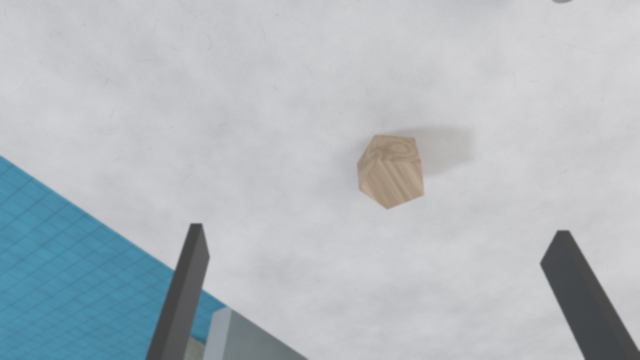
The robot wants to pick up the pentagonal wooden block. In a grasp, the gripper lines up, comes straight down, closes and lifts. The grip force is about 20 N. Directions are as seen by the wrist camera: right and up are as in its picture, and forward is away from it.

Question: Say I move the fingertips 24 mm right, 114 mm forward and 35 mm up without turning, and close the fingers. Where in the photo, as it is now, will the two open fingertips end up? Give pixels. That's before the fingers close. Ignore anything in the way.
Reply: (302, 149) and (484, 153)

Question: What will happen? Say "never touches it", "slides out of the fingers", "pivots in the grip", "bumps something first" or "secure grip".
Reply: secure grip

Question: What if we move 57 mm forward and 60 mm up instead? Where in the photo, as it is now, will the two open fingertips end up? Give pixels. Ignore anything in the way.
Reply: (241, 83) and (478, 88)

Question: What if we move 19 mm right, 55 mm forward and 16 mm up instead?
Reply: (284, 184) and (524, 189)

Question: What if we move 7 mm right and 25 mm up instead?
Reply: (231, 156) and (571, 163)

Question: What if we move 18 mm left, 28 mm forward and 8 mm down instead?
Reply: (178, 249) and (458, 255)

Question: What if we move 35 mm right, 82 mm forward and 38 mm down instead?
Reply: (321, 293) and (530, 297)

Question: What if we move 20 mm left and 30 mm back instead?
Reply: (89, 256) and (530, 264)

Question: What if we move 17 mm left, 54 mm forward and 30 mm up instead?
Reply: (199, 152) and (440, 157)
